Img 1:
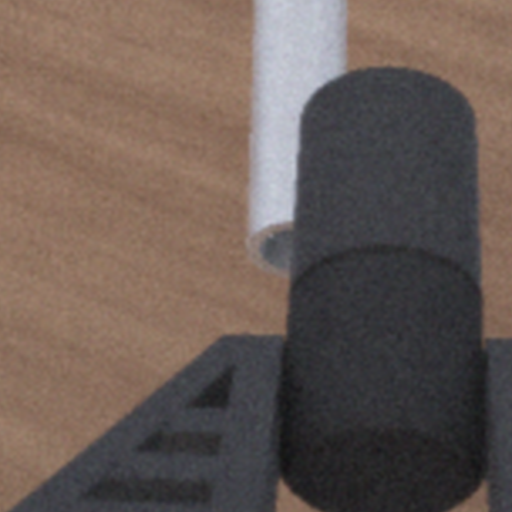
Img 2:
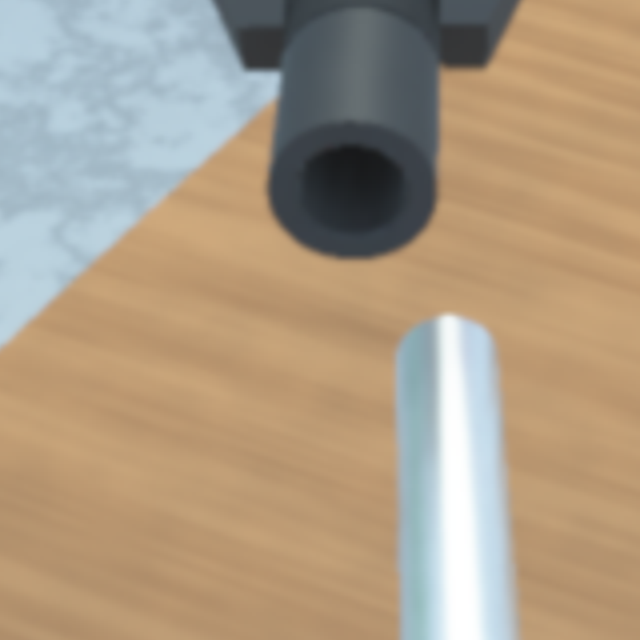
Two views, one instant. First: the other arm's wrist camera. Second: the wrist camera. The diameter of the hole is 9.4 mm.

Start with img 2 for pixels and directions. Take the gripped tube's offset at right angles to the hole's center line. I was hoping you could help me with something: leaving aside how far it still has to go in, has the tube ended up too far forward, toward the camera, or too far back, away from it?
back
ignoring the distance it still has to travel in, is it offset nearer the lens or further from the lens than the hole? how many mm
further from the lens, 17.0 mm
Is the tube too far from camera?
Yes
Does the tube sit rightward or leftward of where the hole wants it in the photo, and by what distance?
Rightward, 8.8 mm
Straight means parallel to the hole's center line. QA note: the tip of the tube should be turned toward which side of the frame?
Right
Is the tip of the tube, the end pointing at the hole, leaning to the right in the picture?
No
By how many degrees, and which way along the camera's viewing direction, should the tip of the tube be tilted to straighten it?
5° toward the camera
